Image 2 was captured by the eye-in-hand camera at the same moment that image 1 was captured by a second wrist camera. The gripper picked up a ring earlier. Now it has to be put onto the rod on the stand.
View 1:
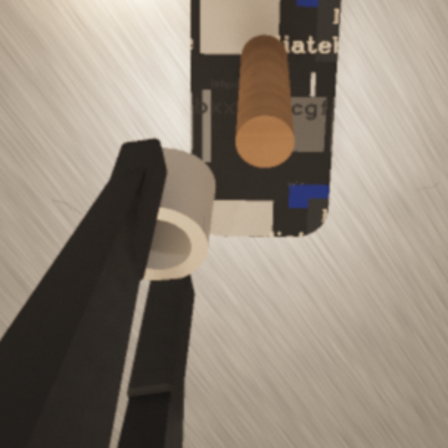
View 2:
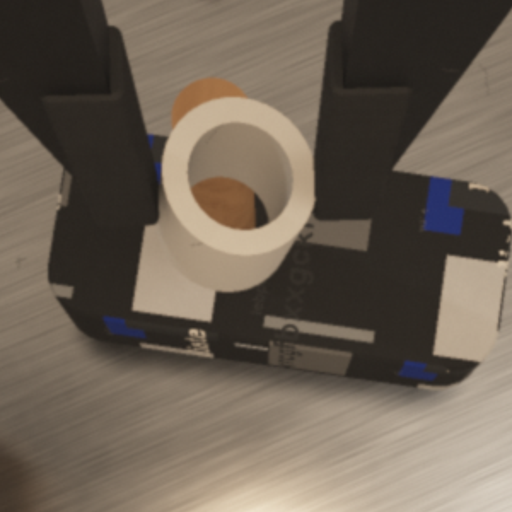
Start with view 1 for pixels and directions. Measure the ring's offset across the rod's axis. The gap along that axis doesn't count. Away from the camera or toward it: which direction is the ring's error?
Away from the camera.

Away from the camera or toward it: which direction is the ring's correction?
Toward the camera.
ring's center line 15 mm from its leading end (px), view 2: [237, 186]
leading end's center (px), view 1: [168, 183]
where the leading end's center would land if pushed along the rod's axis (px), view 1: [172, 161]
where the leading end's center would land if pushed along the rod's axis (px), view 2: [226, 247]
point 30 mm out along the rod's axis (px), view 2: [199, 0]

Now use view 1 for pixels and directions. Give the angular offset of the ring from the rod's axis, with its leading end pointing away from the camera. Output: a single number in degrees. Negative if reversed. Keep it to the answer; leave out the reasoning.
-11
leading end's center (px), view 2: [223, 223]
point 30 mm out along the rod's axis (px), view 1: [265, 215]
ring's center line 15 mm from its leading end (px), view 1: [158, 232]
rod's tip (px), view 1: [265, 141]
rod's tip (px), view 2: [212, 117]
